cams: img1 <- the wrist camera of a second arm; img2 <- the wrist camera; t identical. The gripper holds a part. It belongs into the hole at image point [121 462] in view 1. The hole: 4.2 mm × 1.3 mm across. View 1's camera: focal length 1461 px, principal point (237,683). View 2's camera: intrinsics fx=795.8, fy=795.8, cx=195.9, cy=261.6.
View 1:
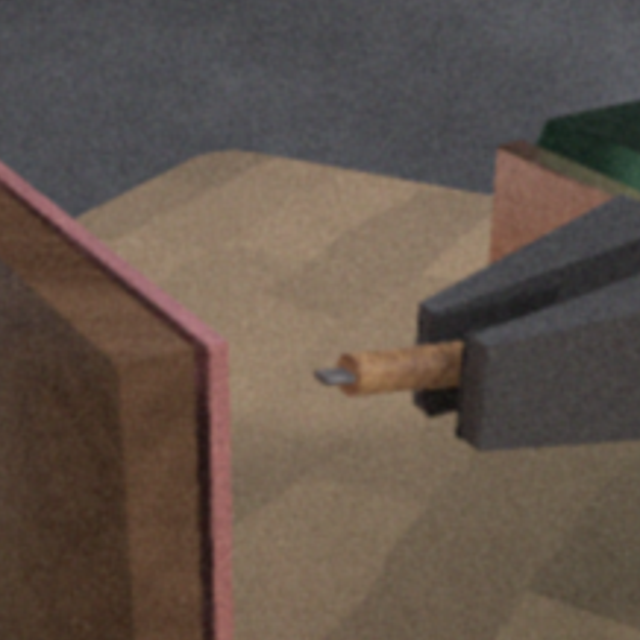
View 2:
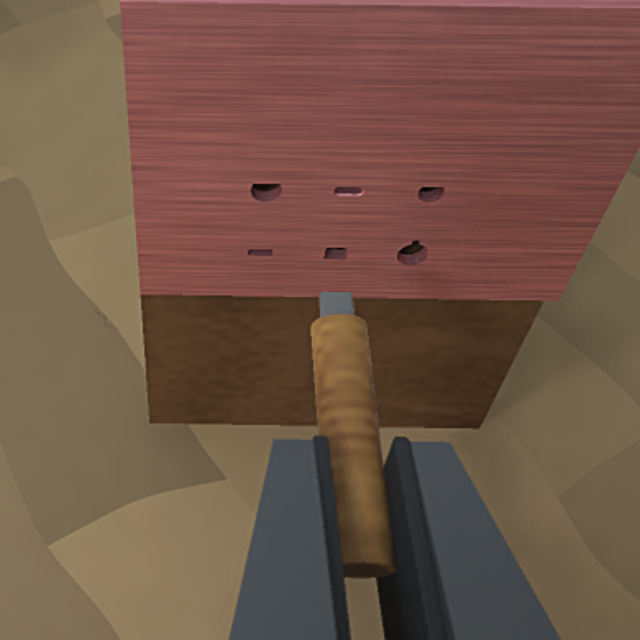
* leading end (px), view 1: (320,378)
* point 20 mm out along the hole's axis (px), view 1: (249,429)
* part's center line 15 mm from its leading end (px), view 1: (410,368)
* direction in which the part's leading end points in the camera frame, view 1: [-0.88, 0.18, -0.44]
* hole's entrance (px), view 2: (348,191)
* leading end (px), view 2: (335,294)
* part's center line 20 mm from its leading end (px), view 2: (350,455)
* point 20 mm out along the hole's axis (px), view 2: (365,292)
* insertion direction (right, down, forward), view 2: [0.02, -0.73, 0.68]
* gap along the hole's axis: 27.9 mm
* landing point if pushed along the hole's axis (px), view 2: (315,145)
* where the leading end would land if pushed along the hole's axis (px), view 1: (136,424)
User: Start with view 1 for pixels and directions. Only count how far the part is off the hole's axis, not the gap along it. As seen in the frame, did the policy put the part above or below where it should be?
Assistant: Above
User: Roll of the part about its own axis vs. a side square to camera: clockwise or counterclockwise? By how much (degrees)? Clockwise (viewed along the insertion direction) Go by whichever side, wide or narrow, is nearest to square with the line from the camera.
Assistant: Can't tell exactly from this view: somewhere between 5 degrees counterclockwise and 51 degrees counterclockwise. A closer look or another angle would help.
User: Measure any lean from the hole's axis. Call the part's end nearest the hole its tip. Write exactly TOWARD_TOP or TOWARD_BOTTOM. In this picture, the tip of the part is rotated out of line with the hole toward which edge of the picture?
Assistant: TOWARD_TOP
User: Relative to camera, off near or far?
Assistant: Near
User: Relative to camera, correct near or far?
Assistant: Far
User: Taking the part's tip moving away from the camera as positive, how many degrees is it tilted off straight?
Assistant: -4°
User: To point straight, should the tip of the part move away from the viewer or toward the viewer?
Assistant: away
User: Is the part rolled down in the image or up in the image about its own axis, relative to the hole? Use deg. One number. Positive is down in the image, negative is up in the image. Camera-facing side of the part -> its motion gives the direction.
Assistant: 0
